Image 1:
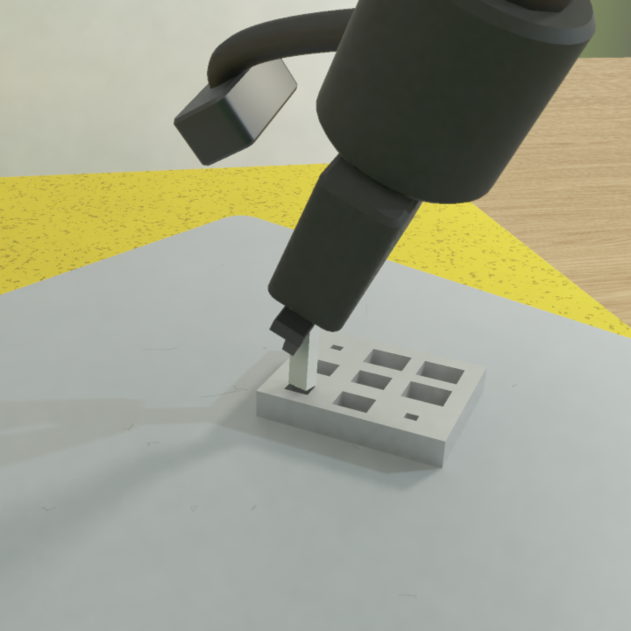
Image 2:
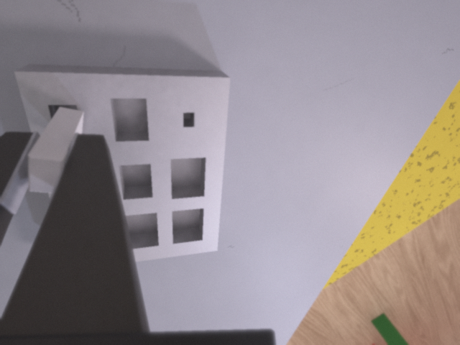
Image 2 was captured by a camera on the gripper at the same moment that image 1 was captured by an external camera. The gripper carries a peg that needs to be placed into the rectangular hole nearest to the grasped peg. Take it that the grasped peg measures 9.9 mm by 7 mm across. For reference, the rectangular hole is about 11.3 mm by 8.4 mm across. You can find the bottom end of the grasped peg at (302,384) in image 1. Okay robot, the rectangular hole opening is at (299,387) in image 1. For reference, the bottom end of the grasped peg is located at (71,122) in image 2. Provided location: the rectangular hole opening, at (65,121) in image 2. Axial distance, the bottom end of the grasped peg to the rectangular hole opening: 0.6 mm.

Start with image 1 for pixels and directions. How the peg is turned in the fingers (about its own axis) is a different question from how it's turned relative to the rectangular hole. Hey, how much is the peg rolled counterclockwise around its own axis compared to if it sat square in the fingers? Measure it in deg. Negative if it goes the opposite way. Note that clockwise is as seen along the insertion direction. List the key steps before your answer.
Across its tip, its midline runs from (294,381) to (310,388)
Square in the fingers, that would run from (292,382) to (311,387)
So it's rolled about 14° clockwise
Final answer: -14

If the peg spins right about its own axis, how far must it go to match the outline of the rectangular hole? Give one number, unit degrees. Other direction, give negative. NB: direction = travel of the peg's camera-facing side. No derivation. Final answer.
13

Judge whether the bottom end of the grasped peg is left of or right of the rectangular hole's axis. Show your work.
Tip at (302,384), rectangular hole at (299,387)
Gap along the axis ≈ 0.6 mm
Pushed straight in, it lands at (302,385)
Its miss has a component of 2.2 px right
Scale that way ≈ 2.28 px/mm
Offset = 2.2 / 2.28 = 1.0 mm
Final answer: Right

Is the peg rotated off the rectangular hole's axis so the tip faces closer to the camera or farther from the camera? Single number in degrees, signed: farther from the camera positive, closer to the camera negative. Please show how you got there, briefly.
If it were straight, the peg would be seen about 59° from end-on
It's seen about 60° from end-on
Its back end leans 60 - 59 = 1° farther from the camera, so its tip points closer to the camera
Final answer: -1

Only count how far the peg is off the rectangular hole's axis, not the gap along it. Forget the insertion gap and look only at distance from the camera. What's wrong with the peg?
Too far from the camera.

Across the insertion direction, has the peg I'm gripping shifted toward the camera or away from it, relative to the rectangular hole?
It has shifted away from the camera.
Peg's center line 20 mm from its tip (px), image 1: (304,344)
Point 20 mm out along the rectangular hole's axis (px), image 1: (300,347)
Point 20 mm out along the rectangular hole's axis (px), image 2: (49,145)
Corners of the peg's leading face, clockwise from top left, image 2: (61,108), (82,112), (80,136), (60,133)
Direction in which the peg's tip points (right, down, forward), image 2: [-0.29, -0.50, 0.82]
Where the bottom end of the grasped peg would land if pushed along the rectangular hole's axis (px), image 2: (71,122)

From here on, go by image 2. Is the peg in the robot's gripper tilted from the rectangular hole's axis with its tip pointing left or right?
Left

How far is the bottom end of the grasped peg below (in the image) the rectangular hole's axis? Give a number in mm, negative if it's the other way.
0.4

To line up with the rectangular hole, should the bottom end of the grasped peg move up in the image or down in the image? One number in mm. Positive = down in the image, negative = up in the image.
-0.4
